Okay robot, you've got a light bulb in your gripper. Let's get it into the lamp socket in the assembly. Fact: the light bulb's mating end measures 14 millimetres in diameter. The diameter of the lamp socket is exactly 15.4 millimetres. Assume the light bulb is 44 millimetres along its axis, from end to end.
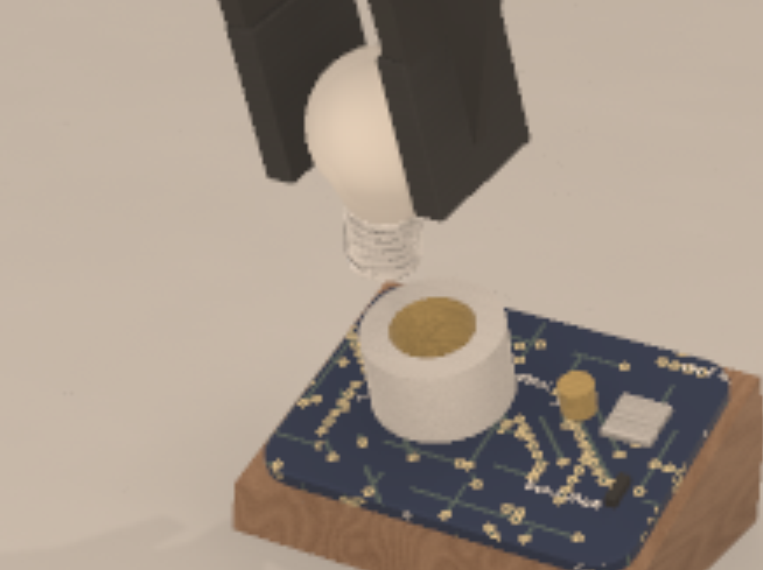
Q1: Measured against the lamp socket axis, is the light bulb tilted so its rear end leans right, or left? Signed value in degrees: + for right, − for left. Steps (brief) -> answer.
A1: Leading end at x=383, y=256
30 mm back along its center line: x=385, y=126
If it were straight, that would be at x=359, y=123
The difference has a component of 24.9 px right
At about 5.9 px/mm, that's 24.9 / 5.9 = 4.2 mm
Its rear end leans asin(4.2 / 30) = 8° that way, so its leading end points left
Answer: 8
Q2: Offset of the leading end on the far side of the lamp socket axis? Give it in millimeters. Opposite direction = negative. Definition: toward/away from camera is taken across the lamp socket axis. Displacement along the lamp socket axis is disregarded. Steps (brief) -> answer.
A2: Leading end at x=383, y=256, lamp socket at x=432, y=327
Gap along the axis ≈ 5.5 mm
Pushed straight in, it lands at x=387, y=280
Its miss has a component of 54.4 px away from the camera
Scale that way ≈ 3.81 px/mm
Offset = 54.4 / 3.81 = 14.3 mm
Answer: 14.3
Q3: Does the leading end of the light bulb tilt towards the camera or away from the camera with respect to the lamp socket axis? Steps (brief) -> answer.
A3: If it were straight, the light bulb would be seen about 50° from end-on
It's seen about 47° from end-on
Its rear end leans 50 - 47 = 3° towards the camera, so its leading end points away from the camera
Answer: away
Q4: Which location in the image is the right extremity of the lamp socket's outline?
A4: x=476, y=319
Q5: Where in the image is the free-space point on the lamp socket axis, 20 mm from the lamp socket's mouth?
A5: x=417, y=239
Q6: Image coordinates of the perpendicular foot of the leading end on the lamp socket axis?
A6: x=428, y=303
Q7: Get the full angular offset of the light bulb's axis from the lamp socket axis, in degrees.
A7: 9
